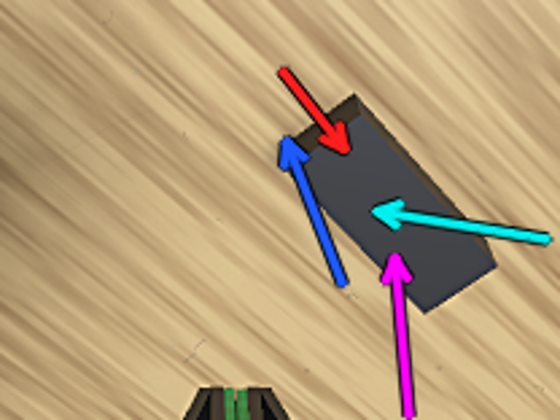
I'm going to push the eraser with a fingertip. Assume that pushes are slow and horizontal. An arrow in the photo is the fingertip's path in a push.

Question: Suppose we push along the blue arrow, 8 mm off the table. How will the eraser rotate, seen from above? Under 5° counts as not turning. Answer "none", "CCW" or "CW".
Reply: CW
